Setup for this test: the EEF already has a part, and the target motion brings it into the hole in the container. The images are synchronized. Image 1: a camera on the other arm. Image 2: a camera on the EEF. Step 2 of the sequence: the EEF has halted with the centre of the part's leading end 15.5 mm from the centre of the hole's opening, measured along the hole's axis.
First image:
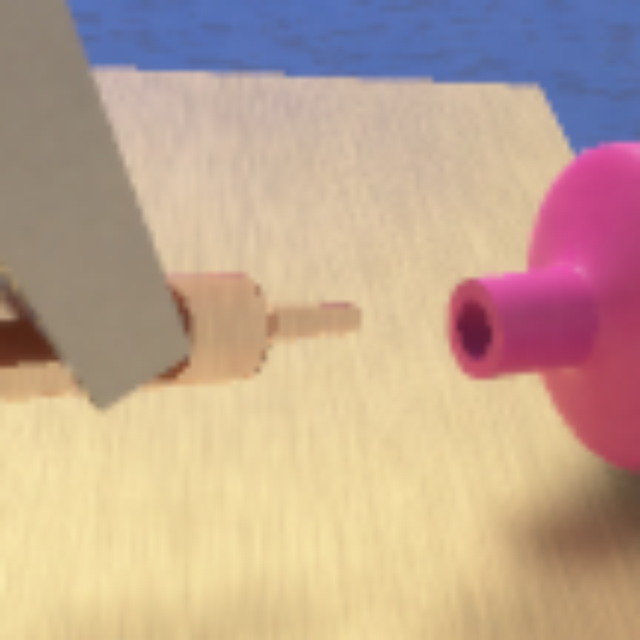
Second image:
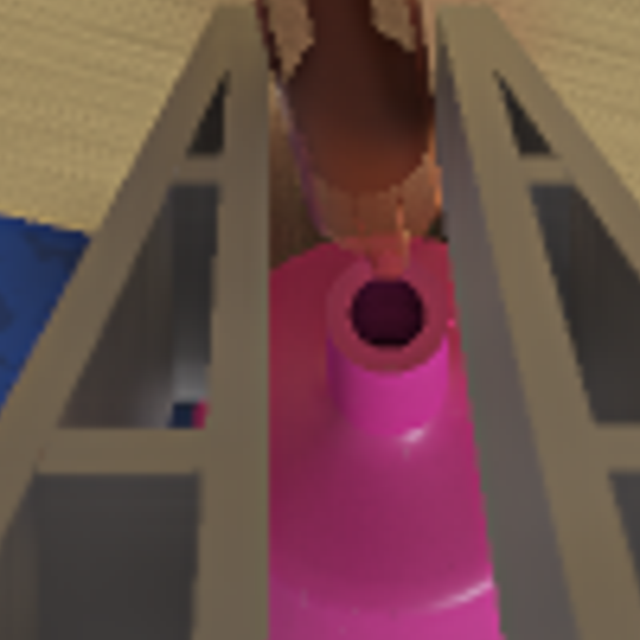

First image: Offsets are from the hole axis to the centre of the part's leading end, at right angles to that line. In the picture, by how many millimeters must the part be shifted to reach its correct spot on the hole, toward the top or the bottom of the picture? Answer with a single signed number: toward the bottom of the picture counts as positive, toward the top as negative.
+3.1 mm
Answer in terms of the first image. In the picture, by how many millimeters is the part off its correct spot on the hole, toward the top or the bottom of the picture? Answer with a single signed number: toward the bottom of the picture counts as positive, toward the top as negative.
-3.1 mm
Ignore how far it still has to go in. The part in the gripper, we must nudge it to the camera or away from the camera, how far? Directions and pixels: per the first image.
Away from the camera, 1.4 mm.
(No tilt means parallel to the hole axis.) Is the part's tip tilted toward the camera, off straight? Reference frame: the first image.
No.
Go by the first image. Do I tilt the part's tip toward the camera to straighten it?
Yes.
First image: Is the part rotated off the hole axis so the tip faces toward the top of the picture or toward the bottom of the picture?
down
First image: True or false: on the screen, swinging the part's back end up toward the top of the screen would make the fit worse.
True
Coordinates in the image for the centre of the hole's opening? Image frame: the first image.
(474, 329)
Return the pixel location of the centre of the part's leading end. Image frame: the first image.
(352, 317)
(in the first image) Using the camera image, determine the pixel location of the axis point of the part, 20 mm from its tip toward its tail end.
(192, 329)
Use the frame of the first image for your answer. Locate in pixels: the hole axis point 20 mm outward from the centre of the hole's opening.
(313, 352)
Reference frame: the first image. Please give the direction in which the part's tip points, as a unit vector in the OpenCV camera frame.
[0.86, -0.09, 0.50]
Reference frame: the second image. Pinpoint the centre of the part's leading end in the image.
(388, 260)
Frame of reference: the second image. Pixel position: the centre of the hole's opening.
(387, 312)
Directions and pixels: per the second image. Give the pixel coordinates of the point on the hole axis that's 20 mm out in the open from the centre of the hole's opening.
(388, 194)
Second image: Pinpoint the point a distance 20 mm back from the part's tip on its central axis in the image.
(367, 149)
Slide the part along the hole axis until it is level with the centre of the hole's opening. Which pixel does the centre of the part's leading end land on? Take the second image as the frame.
(388, 349)
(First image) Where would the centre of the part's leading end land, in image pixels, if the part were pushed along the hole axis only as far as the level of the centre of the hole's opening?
(477, 300)
